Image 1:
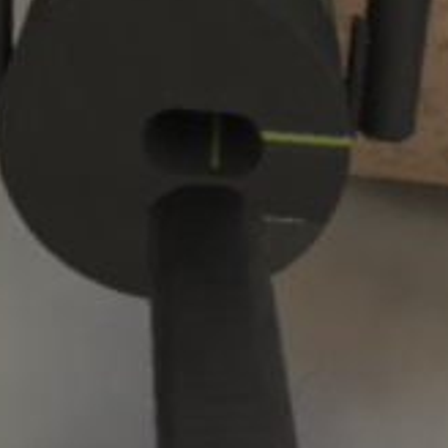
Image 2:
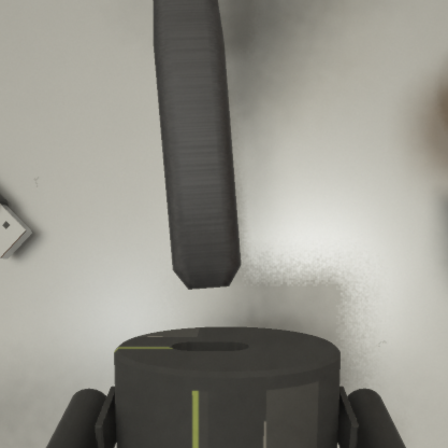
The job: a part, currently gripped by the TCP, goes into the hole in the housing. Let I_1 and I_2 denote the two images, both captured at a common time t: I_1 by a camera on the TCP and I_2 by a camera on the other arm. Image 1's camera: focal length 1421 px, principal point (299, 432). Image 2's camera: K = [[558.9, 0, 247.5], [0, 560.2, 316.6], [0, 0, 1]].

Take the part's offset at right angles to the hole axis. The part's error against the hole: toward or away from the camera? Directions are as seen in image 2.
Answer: Away
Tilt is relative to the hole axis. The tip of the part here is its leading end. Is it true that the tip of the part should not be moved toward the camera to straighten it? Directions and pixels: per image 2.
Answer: Yes
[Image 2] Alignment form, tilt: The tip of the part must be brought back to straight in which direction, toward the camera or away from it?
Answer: The tip must be brought back 4.5° away from the camera.
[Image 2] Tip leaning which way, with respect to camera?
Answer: Toward the camera.
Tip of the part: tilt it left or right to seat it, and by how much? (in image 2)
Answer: Left by 4.6°
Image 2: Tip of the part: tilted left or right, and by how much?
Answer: Right by 4.6°
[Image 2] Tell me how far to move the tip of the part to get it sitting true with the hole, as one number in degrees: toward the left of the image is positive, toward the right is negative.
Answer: 4.6°
